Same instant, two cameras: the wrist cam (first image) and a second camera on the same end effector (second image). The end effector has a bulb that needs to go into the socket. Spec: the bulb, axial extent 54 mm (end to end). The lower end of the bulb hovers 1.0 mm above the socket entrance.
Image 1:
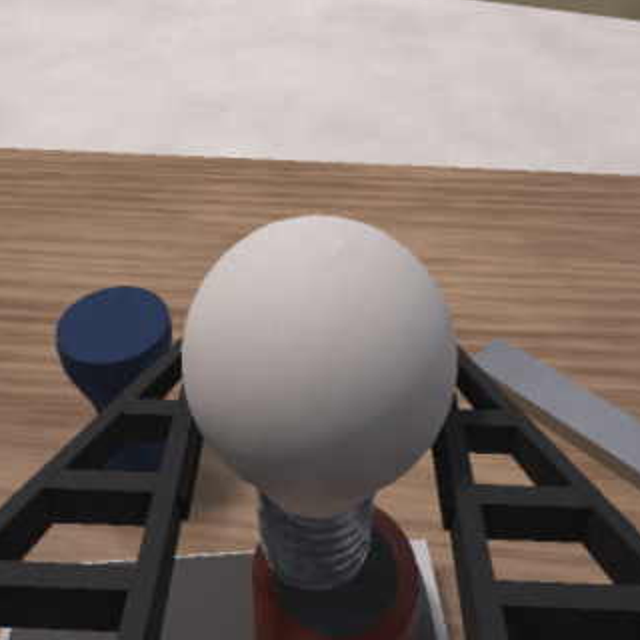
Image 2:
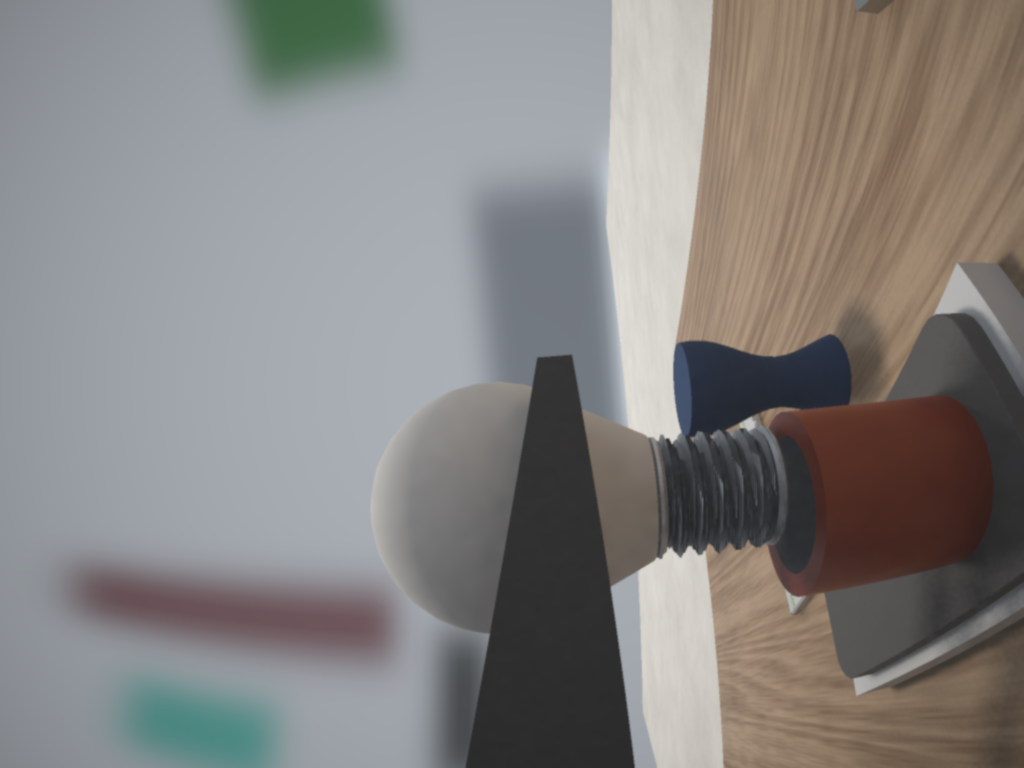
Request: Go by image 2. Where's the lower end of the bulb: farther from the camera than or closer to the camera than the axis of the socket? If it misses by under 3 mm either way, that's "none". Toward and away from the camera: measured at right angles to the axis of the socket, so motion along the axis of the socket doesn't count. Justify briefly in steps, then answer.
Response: Image 2: leading end at (769, 485), socket at (789, 504)
Image 1: leading end at (314, 536), socket at (335, 569)
Let g be the gap along the axis, d the offset away from image 2's camera, and s the offset downward in image 2
s ≈ -2.9 mm
In image 2 it looks 2.5 mm out along the axis: 0.94 g + 0.35 d + 0.01 s = 2.5
In image 1 it looks -3.3 mm across the axis (right is positive): -0.95 d - 0.3 s = -3.3
Solving: g = 1.1 mm, d = 4.4 mm
So: farther

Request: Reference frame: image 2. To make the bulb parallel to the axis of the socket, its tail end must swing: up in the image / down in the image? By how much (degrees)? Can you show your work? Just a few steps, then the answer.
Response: Leading end at (769, 485)
50 mm back along its center line: (409, 511)
If it were straight, that would be at (409, 511)
The difference has a component of 0.0 px down in the image
At about 7.1 px/mm, that's 0.0 / 7.1 = 0.0 mm
Its tail end leans asin(0.0 / 50) = 0° that way
So: 0°
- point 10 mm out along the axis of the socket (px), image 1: (337, 526)
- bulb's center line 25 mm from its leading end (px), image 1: (317, 420)
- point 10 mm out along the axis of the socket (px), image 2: (716, 513)
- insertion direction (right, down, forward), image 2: [0.99, -0.08, -0.12]
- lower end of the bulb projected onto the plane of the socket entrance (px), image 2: (776, 484)
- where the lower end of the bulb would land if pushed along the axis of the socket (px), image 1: (314, 540)
